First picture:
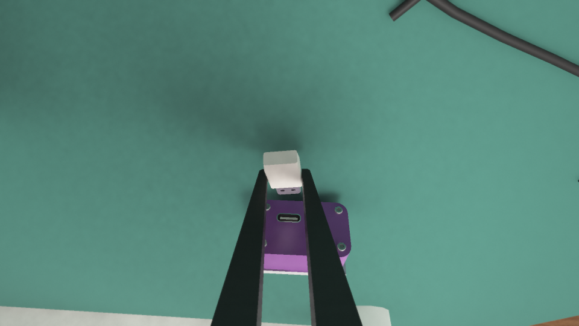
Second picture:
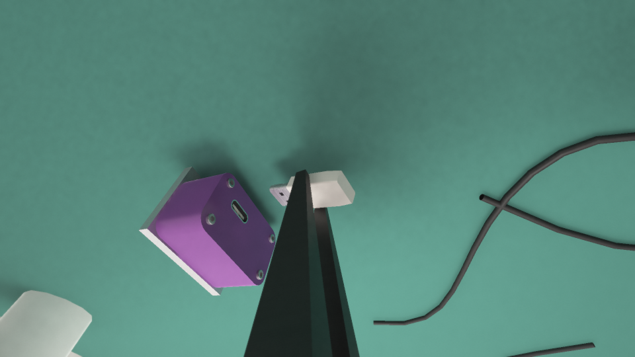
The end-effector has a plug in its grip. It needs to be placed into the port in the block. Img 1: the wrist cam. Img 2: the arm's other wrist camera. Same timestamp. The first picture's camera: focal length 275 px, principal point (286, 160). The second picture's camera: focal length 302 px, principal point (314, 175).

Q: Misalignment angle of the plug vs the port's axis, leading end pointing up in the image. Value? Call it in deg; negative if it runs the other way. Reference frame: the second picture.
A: +2.6

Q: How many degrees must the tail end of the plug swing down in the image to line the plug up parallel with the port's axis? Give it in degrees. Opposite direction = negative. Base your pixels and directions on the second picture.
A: -2.6

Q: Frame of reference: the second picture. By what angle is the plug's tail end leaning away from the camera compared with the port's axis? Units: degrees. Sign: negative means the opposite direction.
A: -12.0

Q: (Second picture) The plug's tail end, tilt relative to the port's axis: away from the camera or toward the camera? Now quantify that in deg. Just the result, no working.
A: toward, 12.0 deg

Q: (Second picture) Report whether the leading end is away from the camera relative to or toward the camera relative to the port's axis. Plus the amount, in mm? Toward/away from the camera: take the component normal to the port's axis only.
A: away, 4.4 mm

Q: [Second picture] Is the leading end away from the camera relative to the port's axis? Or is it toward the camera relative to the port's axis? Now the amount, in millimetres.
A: away, 4.4 mm
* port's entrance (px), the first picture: (288, 217)
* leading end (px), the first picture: (288, 190)
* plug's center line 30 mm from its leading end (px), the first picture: (282, 165)
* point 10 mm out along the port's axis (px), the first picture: (289, 209)
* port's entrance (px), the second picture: (239, 211)
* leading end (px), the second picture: (277, 195)
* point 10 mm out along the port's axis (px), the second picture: (257, 208)
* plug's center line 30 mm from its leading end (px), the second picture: (331, 189)
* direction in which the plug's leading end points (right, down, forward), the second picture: [-0.82, 0.13, 0.56]
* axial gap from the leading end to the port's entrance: 19.4 mm
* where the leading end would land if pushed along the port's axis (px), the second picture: (243, 201)
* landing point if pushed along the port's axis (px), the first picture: (288, 208)

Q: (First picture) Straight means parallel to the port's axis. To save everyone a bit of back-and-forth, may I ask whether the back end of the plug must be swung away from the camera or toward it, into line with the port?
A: Away

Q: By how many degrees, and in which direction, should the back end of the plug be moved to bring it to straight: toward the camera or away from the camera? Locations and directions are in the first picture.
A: 10.6°, away from the camera

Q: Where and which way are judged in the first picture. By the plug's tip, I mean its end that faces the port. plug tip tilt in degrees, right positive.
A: 6.2
